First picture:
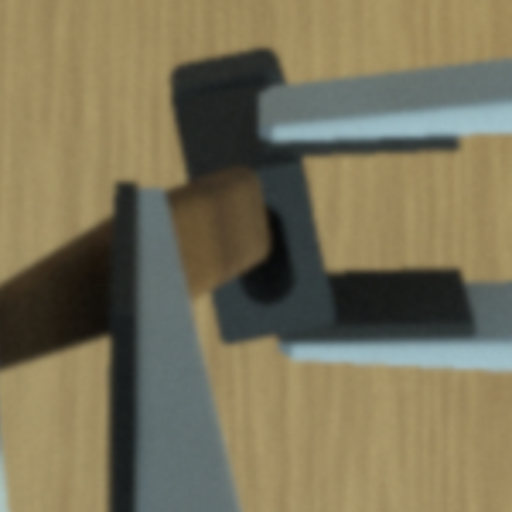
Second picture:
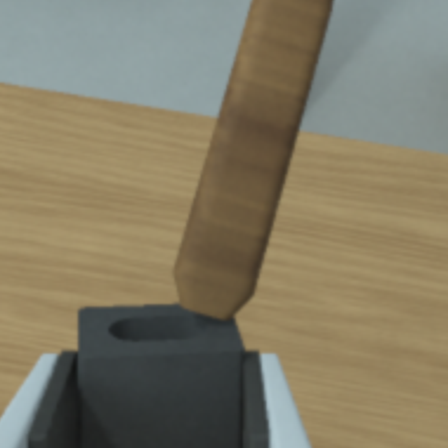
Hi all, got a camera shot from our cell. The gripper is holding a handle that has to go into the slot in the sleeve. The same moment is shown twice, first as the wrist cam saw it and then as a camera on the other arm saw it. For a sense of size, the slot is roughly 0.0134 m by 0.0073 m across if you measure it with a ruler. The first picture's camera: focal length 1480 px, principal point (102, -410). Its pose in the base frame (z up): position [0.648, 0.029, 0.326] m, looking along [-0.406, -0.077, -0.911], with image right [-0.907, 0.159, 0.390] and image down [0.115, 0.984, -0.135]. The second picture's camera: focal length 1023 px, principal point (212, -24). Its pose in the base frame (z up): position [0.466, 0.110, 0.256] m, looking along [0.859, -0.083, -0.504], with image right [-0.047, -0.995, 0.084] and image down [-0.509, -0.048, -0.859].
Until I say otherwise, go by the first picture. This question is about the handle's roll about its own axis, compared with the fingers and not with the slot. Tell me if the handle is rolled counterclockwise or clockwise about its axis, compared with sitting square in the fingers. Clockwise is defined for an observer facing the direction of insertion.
Counterclockwise
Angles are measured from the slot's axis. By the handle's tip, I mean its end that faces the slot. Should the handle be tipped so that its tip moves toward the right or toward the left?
Its tip should move toward the left.
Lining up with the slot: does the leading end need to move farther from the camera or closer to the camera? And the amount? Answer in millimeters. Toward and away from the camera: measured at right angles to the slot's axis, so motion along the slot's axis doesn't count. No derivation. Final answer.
Farther, 6.3 mm
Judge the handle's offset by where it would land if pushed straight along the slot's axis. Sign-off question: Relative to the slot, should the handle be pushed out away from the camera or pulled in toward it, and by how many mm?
Out away from the camera, 6.3 mm
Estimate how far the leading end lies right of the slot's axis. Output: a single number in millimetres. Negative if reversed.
-0.4
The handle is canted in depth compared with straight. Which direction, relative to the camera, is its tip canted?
Away from the camera
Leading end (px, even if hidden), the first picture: (250, 211)
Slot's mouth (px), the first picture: (262, 253)
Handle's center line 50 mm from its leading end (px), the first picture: (136, 264)
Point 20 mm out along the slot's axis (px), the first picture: (276, 324)
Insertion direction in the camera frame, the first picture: [0.02, 0.03, 1.00]
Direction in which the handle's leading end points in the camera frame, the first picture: [0.32, 0.27, 0.91]
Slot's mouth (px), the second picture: (158, 328)
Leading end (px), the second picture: (205, 312)
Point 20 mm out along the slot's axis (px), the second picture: (159, 183)
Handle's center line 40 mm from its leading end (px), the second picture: (284, 31)
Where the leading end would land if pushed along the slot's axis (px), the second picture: (204, 324)
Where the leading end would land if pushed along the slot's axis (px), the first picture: (249, 206)
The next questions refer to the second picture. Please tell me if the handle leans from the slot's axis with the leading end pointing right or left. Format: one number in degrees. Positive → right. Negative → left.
-16
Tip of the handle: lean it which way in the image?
Right
